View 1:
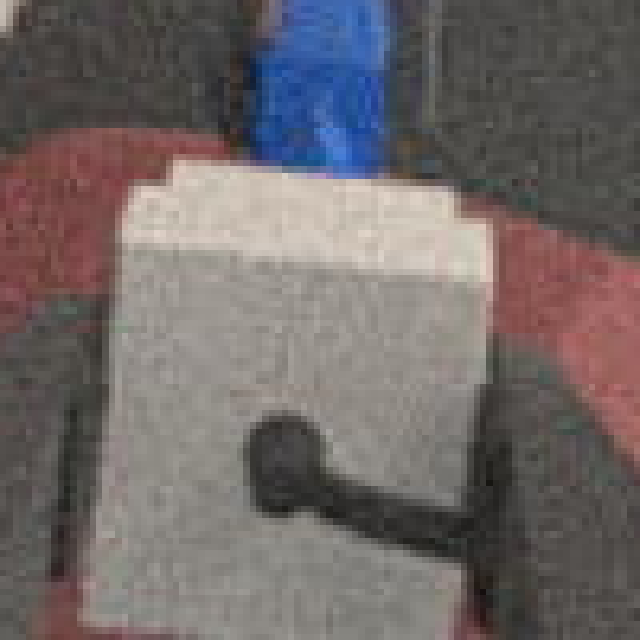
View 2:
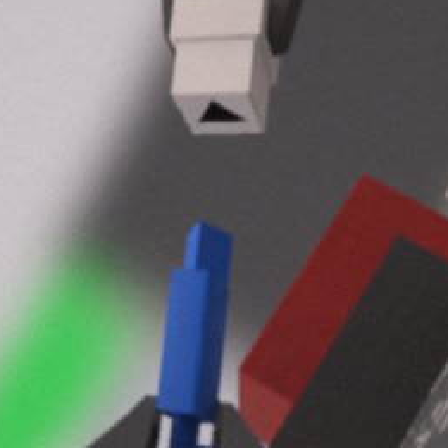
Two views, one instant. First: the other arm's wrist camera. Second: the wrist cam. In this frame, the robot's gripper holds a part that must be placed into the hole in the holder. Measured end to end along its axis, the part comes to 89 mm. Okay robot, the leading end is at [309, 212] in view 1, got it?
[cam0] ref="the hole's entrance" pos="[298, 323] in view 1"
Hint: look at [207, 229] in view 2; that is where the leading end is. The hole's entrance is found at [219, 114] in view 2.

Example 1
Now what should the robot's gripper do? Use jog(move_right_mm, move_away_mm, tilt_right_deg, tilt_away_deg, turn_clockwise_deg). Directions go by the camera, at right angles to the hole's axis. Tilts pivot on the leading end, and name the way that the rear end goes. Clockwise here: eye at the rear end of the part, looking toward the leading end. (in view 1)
jog(0.0, -0.1, 0, 0, 0)

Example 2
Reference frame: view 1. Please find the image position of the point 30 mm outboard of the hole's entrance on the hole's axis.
[311, 201]

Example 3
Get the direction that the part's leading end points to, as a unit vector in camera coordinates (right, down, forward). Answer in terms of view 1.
[-0.04, 0.14, -0.99]

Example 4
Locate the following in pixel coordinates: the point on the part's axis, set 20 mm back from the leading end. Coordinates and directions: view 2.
[197, 319]

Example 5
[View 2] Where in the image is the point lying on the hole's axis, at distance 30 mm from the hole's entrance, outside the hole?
[205, 242]

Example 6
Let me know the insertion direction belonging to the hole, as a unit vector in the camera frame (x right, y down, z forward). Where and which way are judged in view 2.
[0.11, -0.97, 0.24]

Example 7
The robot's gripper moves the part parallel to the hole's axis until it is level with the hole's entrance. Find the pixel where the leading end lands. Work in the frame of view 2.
[219, 115]

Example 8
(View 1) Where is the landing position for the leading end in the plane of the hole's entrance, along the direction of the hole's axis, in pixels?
[297, 324]

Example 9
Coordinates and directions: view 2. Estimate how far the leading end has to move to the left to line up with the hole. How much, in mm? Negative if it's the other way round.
0
